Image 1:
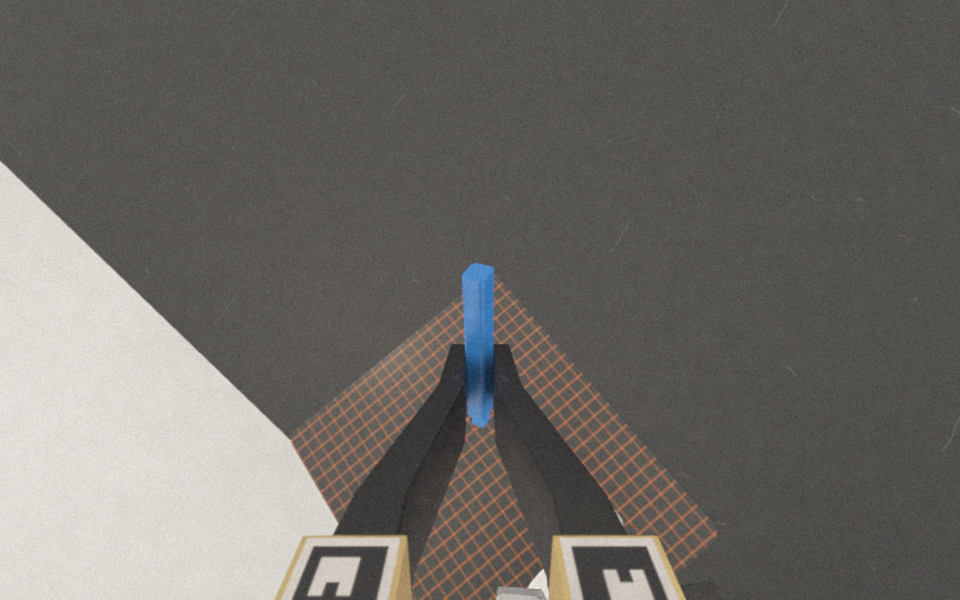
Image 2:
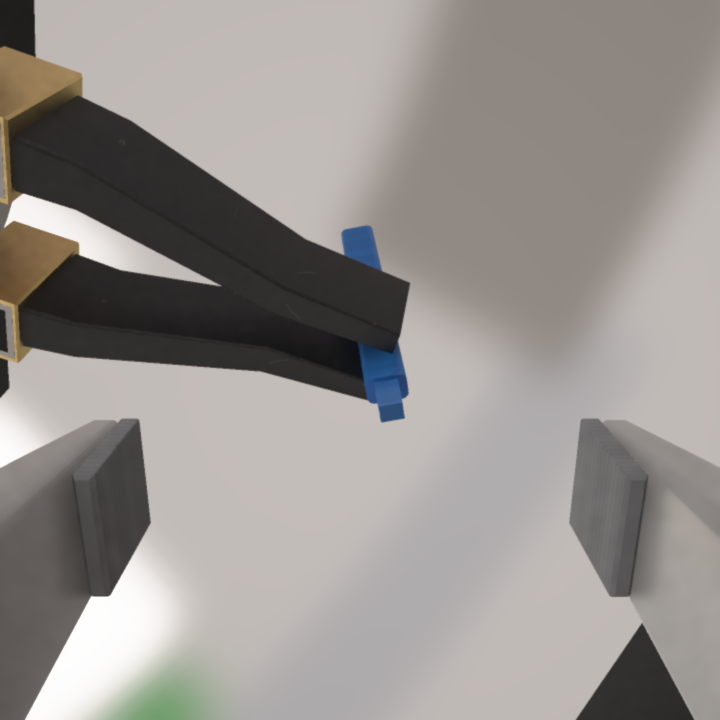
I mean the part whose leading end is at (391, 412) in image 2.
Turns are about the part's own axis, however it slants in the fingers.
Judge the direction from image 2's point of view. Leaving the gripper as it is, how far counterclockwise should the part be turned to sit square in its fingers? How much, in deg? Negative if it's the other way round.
-25

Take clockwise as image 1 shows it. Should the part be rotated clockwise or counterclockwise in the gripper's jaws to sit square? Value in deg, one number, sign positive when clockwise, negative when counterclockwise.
-25

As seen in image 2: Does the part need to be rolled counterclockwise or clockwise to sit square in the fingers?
clockwise
